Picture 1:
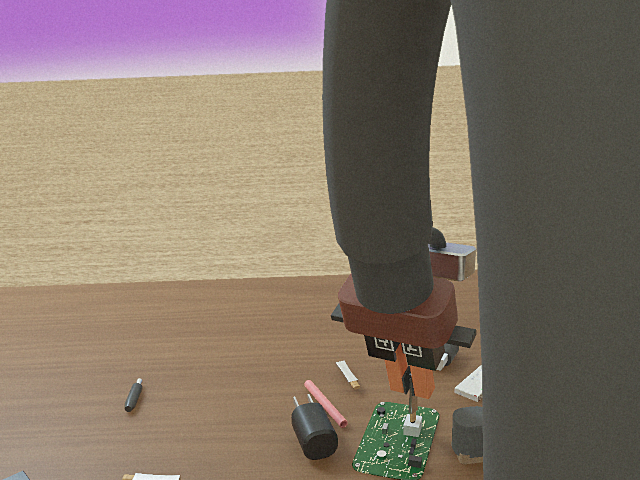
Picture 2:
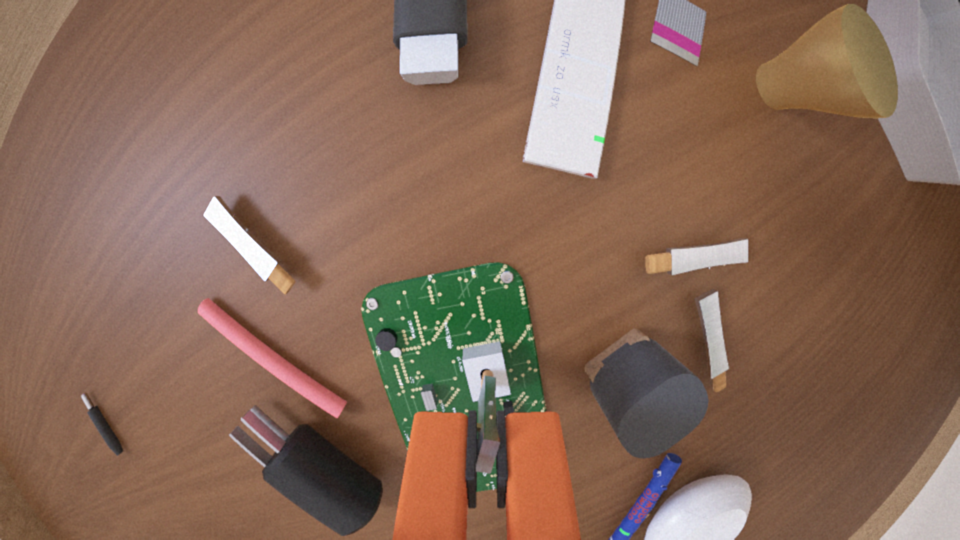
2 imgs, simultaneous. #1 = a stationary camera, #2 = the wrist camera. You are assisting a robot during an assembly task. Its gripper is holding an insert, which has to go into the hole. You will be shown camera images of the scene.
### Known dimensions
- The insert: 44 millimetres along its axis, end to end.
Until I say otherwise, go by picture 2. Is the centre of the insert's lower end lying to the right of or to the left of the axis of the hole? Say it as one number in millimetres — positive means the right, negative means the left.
0
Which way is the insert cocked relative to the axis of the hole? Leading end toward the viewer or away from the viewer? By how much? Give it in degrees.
Away, 4.8°
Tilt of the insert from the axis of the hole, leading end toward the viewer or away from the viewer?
Away
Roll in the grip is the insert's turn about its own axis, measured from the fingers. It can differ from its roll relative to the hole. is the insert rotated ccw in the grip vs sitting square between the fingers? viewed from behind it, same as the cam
no
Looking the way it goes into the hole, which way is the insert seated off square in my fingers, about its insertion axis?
Clockwise
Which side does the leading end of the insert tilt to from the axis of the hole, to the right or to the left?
Right
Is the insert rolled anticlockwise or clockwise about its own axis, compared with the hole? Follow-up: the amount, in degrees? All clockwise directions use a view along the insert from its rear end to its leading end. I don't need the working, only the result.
Clockwise, 24.4°
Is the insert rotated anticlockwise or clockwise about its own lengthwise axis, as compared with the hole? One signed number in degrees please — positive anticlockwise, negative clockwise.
-24.4
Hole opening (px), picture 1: (412, 420)
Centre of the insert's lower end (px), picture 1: (412, 420)
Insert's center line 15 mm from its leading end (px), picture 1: (413, 404)
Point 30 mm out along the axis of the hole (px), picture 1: (413, 390)
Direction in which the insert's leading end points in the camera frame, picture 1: [0.03, 0.95, 0.32]
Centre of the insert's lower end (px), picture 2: (487, 378)
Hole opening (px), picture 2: (487, 377)
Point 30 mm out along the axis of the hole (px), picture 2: (491, 432)
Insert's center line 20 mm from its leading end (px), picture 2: (487, 406)
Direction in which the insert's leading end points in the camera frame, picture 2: [0.00, -0.11, 0.99]
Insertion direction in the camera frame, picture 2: [-0.03, -0.19, 0.98]
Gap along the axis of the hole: 0 mm
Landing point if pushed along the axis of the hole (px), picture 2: (487, 377)
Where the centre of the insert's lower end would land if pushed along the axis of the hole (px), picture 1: (412, 420)
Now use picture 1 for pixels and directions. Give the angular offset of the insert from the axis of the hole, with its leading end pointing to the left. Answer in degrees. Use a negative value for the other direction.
0.0
